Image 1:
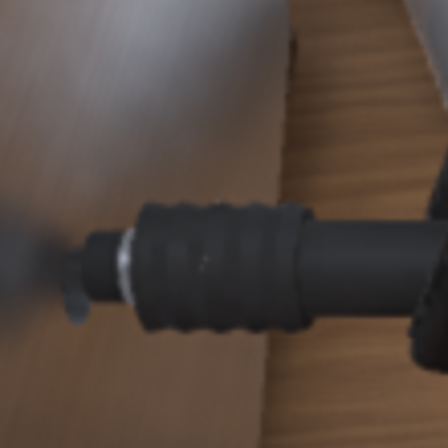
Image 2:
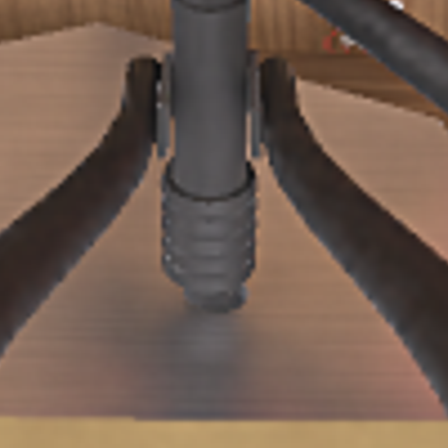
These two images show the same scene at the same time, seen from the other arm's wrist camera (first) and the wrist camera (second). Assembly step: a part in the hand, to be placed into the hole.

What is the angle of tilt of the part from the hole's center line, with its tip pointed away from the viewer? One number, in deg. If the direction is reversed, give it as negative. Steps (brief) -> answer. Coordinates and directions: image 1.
If it were straight, the part would be seen about 69° from end-on
It's seen about 71° from end-on
Its rear end leans 71 - 69 = 2° away from the viewer, so its tip points toward the viewer
=> -2
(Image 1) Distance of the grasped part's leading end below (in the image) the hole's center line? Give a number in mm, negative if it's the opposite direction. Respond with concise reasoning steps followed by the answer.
Tip at [92, 266], hole at [77, 286]
Gap along the axis ≈ 1.3 mm
Pushed straight in, it lands at [78, 266]
Its miss has a component of 20.2 px toward the top of the picture
Scale that way ≈ 11.5 px/mm
Offset = 20.2 / 11.5 = 1.8 mm
=> -1.8
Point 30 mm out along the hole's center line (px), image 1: [419, 290]
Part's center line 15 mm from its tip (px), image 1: [264, 268]
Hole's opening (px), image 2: [220, 293]
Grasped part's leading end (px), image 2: [208, 290]
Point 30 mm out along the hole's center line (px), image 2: [230, 106]
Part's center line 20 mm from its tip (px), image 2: [209, 165]
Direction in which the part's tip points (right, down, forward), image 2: [-0.01, 0.81, 0.58]
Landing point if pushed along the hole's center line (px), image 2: [208, 297]
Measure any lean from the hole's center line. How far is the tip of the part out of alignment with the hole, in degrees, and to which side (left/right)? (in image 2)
2 degrees, right
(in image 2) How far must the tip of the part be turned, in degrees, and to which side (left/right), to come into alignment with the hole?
2 degrees, left
